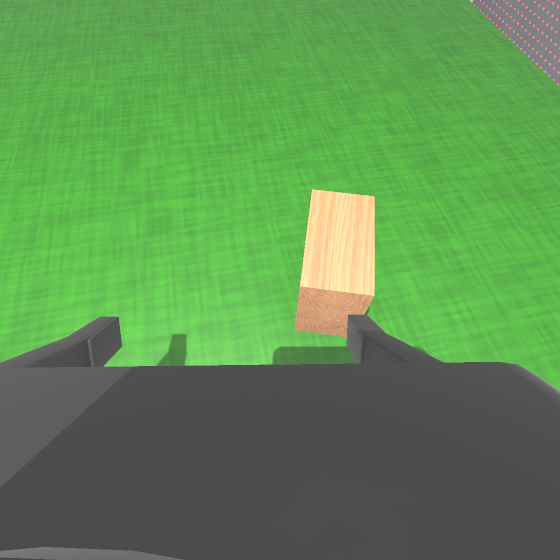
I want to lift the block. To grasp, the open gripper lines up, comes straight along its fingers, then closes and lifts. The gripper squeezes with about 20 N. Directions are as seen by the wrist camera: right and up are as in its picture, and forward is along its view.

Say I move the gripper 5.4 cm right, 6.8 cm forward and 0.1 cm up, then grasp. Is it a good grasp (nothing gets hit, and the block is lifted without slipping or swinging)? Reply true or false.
true

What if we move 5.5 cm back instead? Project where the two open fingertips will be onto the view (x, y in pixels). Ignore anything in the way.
[22, 363] and [387, 359]

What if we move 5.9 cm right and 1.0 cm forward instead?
[266, 328] and [476, 326]

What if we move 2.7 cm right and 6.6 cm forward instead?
[216, 315] and [371, 314]
